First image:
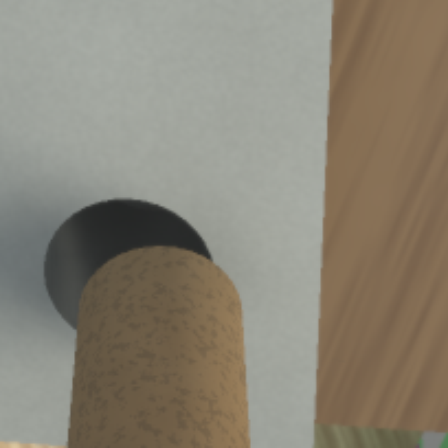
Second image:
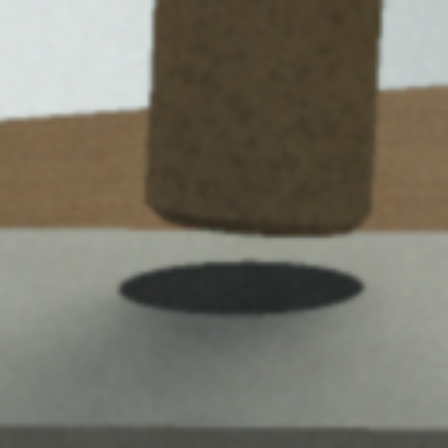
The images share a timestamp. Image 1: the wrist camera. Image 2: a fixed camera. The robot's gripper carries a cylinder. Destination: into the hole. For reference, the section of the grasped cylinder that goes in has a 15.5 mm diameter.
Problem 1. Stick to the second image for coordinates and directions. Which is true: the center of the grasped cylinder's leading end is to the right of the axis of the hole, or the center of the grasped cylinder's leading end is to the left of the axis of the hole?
right
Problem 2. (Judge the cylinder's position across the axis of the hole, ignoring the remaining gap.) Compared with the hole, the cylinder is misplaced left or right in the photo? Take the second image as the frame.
Right
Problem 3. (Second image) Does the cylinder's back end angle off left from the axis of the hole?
no
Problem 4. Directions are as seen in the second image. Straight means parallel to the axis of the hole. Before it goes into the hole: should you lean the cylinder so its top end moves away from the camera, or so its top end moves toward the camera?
toward
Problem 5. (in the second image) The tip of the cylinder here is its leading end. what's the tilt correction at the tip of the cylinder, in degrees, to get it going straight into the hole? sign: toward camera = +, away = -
-4°
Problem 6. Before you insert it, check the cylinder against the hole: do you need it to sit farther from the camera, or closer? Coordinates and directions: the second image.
Closer
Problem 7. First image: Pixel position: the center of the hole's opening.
(129, 275)
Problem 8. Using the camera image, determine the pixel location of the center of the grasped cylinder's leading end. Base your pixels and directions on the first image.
(160, 307)
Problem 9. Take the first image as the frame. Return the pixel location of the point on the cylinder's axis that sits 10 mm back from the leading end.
(159, 380)
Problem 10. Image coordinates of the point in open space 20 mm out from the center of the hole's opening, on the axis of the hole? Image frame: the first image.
(104, 408)
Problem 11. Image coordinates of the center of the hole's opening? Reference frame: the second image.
(241, 287)
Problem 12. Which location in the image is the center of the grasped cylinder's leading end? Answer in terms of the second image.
(257, 223)
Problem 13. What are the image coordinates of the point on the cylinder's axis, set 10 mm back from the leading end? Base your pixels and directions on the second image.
(264, 74)
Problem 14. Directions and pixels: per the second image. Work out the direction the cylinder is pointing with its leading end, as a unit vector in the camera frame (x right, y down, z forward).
[-0.08, 0.94, 0.32]
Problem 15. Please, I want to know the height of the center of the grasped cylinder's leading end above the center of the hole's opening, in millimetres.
3.6
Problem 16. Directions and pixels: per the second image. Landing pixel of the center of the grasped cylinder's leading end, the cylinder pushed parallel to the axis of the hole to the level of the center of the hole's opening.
(258, 276)
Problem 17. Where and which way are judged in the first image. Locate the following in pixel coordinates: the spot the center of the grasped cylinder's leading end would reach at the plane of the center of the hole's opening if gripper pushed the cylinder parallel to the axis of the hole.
(163, 285)
